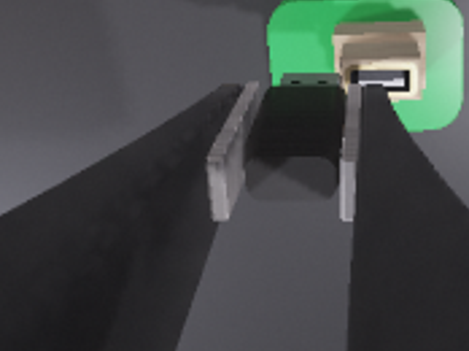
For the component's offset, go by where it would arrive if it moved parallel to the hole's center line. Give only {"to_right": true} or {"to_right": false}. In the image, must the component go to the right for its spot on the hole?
{"to_right": true}

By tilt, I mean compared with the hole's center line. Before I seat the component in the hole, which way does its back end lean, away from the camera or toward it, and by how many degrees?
Away from the camera, by 2 degrees.

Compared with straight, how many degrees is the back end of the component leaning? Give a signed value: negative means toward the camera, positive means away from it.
+2°

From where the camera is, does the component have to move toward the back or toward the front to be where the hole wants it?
front
